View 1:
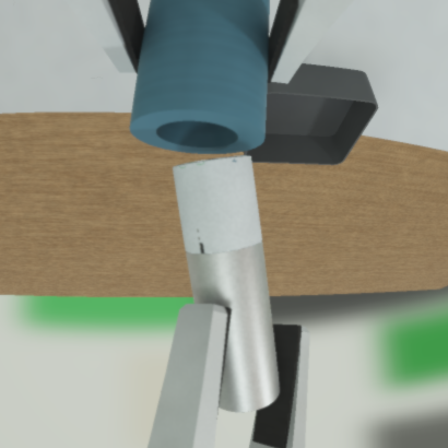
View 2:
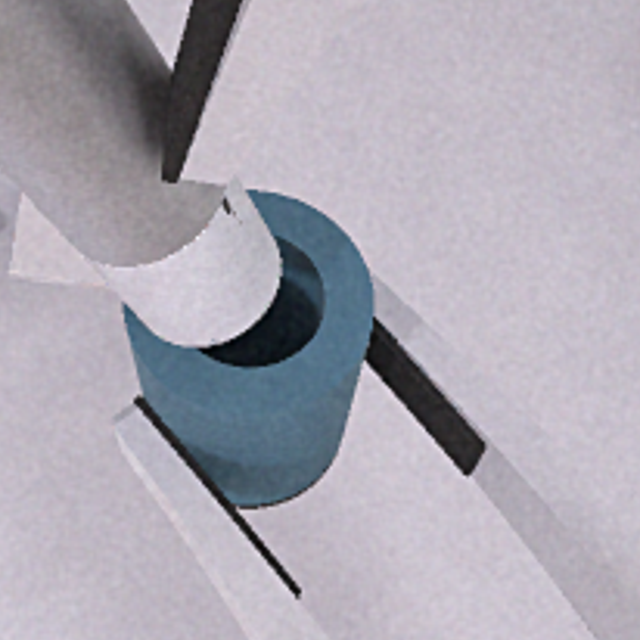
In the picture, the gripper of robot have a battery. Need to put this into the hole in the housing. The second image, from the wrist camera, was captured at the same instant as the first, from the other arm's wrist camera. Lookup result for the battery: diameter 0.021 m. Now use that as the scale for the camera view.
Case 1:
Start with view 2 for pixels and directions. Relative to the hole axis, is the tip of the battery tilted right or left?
right

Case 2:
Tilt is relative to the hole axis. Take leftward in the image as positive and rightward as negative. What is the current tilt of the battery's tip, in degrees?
-17.3°

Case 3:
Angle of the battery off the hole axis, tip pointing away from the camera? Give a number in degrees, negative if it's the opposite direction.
-2.5

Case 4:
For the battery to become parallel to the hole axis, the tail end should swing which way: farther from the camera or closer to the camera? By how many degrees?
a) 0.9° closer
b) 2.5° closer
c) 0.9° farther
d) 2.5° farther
b

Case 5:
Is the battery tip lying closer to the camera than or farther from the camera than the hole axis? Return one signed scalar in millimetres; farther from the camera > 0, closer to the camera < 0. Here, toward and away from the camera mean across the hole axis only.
+0.4

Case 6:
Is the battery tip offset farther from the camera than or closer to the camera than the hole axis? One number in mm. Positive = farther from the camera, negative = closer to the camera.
+0.4
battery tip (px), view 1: [211, 160]
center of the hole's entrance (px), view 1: [197, 135]
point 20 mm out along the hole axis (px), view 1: [190, 211]
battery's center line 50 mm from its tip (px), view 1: [237, 336]
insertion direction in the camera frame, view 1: [0.06, -1.00, 0.04]
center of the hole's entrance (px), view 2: [248, 297]
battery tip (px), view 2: [206, 277]
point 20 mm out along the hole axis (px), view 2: [248, 227]
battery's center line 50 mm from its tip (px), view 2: [35, 55]
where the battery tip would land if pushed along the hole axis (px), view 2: [208, 295]
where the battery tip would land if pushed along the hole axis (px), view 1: [213, 140]

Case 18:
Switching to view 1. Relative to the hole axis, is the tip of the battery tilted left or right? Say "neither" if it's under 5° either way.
left
